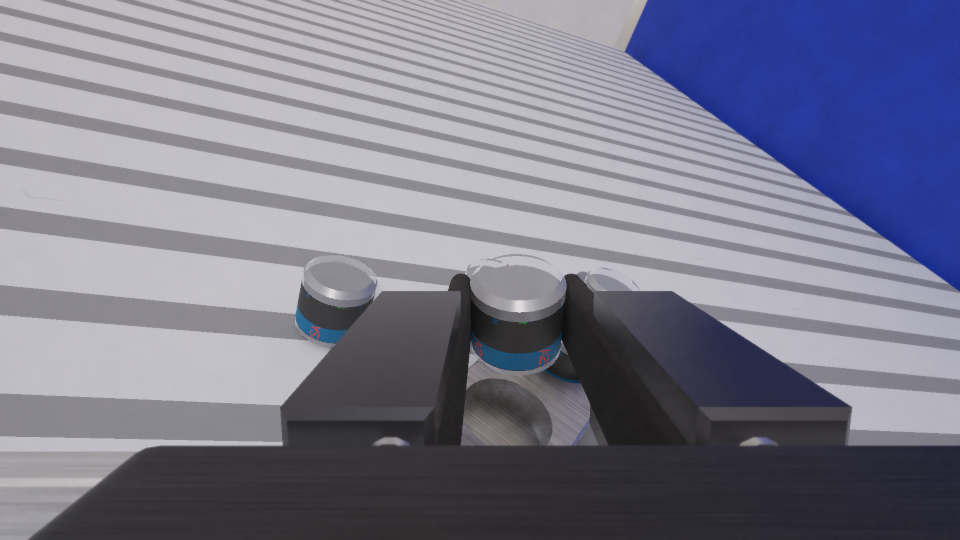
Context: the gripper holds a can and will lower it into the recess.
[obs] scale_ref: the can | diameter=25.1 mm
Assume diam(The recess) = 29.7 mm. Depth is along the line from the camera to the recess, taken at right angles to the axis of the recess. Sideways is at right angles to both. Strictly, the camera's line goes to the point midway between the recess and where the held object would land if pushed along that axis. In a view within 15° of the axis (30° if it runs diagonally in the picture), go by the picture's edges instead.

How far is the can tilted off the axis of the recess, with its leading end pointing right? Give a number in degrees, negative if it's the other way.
17
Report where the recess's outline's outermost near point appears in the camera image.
(492, 447)
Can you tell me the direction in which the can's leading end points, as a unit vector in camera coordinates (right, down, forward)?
[0.00, 0.83, 0.56]
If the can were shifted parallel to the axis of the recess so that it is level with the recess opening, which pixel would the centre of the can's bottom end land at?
(487, 408)
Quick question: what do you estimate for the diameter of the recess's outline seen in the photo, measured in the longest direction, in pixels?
97 px
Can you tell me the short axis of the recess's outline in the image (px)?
68 px
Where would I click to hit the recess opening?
(507, 414)
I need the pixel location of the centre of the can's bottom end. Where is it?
(515, 349)
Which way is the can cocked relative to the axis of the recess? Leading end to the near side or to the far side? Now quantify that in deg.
far side, 7 degrees
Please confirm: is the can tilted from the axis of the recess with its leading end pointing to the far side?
yes
